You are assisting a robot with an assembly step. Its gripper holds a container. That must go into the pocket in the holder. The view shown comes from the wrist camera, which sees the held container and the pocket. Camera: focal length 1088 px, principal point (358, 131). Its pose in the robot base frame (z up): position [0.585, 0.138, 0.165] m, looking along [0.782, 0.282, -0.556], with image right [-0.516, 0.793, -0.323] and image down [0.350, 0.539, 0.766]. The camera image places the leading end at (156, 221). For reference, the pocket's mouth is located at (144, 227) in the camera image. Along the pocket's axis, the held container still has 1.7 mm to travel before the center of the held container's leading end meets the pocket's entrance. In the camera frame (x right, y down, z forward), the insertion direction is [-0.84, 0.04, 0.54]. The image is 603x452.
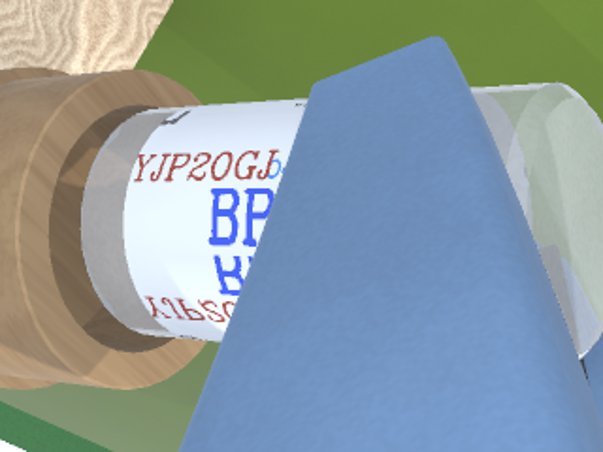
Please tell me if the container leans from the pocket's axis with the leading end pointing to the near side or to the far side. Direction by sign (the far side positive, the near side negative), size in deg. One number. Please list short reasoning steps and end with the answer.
If it were straight, the container would be seen about 47° from end-on
It's seen about 47° from end-on
Its rear end leans 47 - 47 = 0°
Answer: 0
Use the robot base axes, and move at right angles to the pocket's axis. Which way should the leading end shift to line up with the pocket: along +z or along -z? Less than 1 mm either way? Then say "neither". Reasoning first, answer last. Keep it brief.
Move toward the bottom of the picture ≈ 1.0 mm, along [0.29, 0.51, 0.81]
Move to the far side ≈ -0.8 mm, along [0.40, 0.71, -0.58]
z: 1.0 × 0.81 + -0.8 × -0.58 = 1.3 mm
Answer: +z
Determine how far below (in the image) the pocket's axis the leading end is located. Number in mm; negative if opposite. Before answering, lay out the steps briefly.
Leading end at (156, 221), pocket at (144, 227)
Gap along the axis ≈ 1.7 mm
Pushed straight in, it lands at (148, 221)
Its miss has a component of 6.6 px toward the top of the picture
Scale that way ≈ 6.43 px/mm
Offset = 6.6 / 6.43 = 1.0 mm
Answer: -1.0
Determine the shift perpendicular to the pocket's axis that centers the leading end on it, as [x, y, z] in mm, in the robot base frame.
[0.0, -0.1, 1.3]
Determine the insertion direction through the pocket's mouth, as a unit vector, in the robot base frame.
[0.87, -0.49, 0.00]
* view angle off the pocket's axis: 46 degrees
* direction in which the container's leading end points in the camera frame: [-0.84, 0.04, 0.54]
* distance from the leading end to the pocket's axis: 1.3 mm
